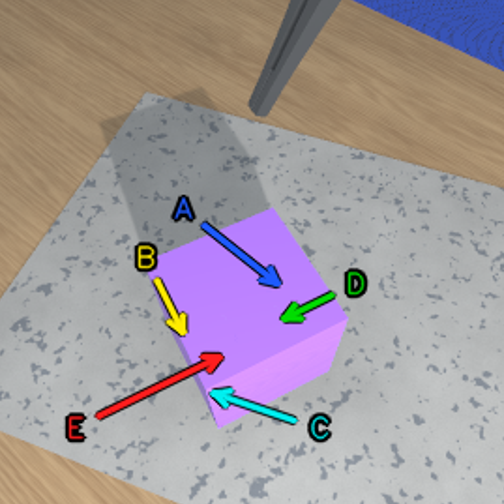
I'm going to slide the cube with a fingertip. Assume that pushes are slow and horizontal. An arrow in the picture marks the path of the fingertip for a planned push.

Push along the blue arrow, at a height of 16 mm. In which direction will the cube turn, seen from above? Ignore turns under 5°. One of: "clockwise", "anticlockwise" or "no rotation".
clockwise
